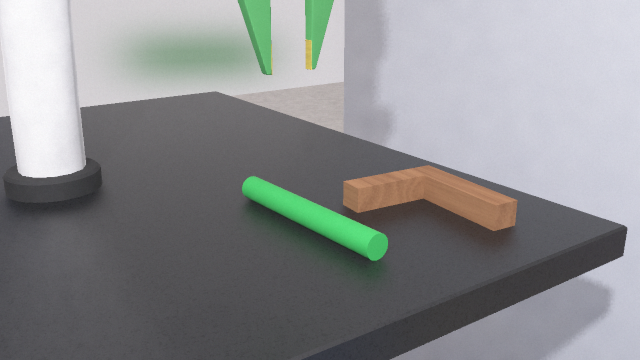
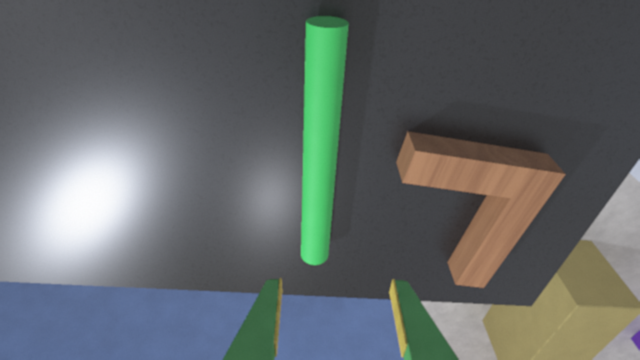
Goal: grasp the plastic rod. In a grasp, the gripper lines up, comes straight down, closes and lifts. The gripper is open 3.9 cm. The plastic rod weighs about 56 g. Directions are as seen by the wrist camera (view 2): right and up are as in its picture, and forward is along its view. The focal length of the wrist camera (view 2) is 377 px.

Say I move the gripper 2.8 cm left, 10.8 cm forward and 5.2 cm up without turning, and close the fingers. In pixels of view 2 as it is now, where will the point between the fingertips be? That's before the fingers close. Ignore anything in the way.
[286, 157]

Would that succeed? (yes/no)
no
